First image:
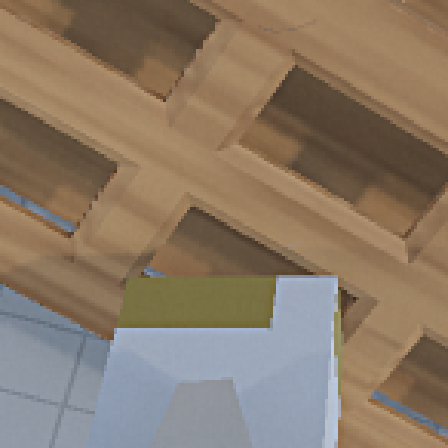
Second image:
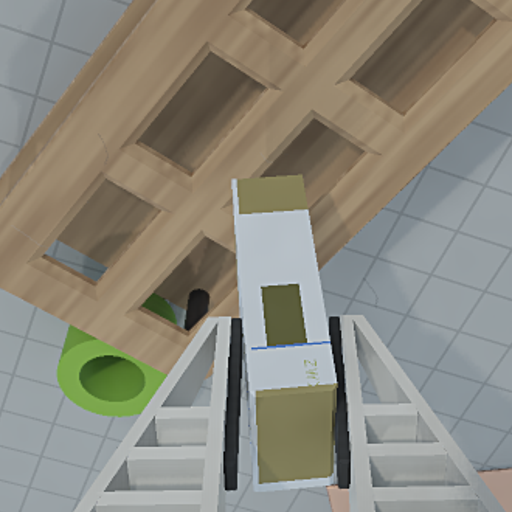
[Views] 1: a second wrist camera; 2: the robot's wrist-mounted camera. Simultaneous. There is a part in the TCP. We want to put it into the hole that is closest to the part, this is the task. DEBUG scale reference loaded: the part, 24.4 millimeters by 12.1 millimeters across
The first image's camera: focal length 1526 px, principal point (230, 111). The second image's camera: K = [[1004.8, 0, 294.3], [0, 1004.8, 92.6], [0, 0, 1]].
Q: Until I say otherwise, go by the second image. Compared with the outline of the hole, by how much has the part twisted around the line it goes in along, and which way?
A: Anticlockwise, 37°.
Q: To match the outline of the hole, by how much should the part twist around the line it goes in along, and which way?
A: Clockwise, 37°.
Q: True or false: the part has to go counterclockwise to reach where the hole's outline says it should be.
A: False.
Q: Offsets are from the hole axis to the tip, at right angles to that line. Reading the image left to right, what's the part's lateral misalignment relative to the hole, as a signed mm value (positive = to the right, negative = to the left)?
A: -6 mm
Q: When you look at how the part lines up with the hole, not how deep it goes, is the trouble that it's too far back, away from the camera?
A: Yes
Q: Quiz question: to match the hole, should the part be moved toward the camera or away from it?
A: Toward it
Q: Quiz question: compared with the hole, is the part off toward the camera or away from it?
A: Away from it
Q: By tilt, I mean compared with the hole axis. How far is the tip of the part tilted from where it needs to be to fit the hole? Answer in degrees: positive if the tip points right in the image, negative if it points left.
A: -7°
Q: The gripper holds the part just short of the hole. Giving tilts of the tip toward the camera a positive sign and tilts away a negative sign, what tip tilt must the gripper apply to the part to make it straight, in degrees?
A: -5°
